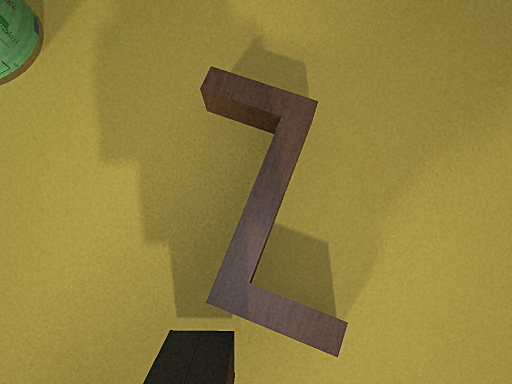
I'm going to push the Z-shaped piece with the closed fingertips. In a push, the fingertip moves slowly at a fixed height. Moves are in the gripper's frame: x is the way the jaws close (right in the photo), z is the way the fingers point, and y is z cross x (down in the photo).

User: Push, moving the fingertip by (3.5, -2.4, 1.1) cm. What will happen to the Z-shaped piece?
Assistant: It slides, and turns counterclockwise by about 15° (seen from above).
